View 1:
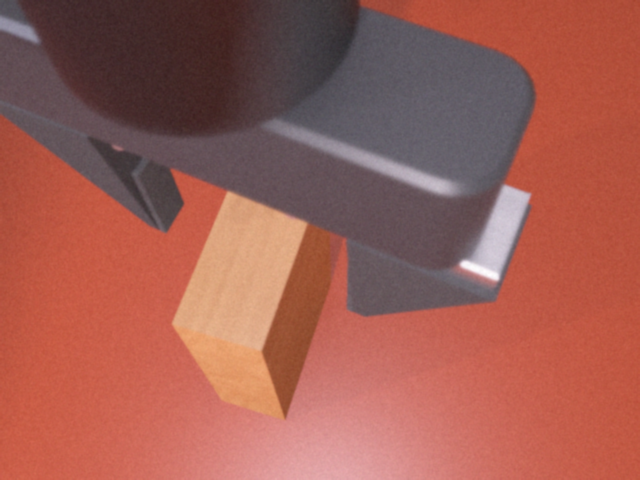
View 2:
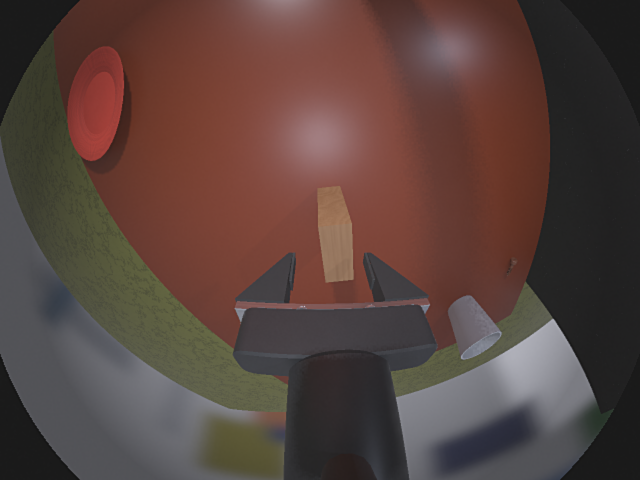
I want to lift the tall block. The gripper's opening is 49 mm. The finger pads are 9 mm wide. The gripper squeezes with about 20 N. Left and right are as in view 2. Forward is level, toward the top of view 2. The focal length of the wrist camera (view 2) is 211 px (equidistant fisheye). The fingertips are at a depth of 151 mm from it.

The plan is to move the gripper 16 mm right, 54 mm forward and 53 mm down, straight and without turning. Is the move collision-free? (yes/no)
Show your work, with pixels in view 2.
Path of the gripper's tip: (329, 257) to (346, 165)
Height above the table: 93 mm to 40 mm
Nothing is in the way.
Answer: yes

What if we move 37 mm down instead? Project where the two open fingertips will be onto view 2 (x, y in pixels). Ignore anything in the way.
(299, 231) and (355, 231)

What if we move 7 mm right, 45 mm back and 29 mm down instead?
(309, 276) and (359, 275)

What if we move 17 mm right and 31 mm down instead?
(318, 234) and (375, 235)

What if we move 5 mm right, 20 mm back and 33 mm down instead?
(306, 252) and (359, 252)

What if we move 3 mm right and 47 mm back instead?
(302, 300) and (359, 299)

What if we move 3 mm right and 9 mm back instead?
(300, 267) and (365, 266)

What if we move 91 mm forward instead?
(287, 122) and (377, 125)

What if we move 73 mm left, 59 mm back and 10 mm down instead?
(228, 297) and (276, 300)
